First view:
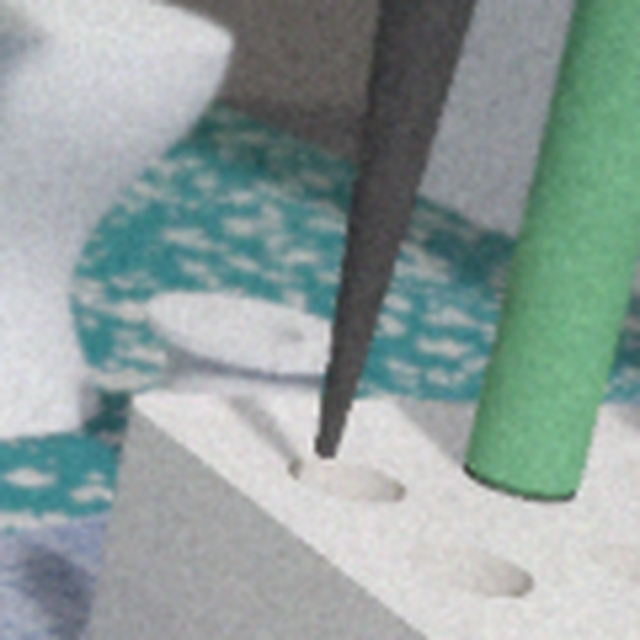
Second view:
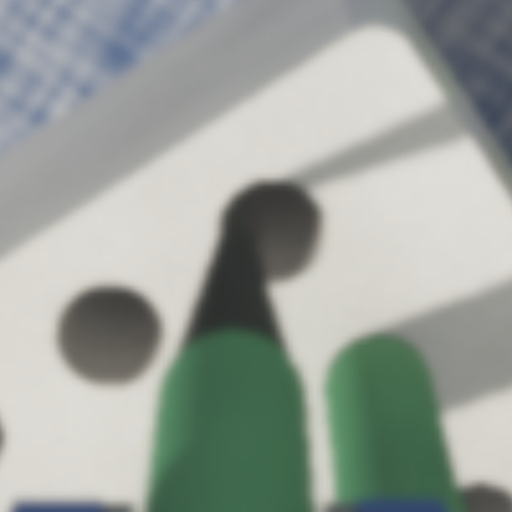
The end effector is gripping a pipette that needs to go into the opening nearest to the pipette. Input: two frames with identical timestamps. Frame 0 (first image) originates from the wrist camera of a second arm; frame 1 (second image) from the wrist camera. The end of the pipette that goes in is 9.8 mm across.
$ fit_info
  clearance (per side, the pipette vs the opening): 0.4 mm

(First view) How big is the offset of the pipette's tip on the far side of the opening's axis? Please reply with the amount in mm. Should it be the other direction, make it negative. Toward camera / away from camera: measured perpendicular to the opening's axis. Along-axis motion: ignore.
-3.5
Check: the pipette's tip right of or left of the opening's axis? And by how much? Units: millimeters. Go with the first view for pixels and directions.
left, 2.3 mm
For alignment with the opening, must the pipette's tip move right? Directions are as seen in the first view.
yes
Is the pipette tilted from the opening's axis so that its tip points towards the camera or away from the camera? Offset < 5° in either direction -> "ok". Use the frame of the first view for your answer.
ok
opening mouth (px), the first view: (347, 480)
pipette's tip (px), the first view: (324, 454)
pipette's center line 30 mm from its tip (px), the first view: (404, 105)
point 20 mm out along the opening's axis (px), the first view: (399, 255)
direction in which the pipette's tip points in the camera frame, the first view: [-0.21, 0.95, 0.22]
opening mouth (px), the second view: (272, 231)
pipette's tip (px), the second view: (235, 214)
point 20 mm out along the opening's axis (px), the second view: (274, 289)
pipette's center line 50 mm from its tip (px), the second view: (232, 382)
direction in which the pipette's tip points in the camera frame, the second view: [-0.09, -0.22, 0.97]
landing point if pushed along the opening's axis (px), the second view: (236, 206)
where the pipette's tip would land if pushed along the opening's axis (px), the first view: (317, 486)
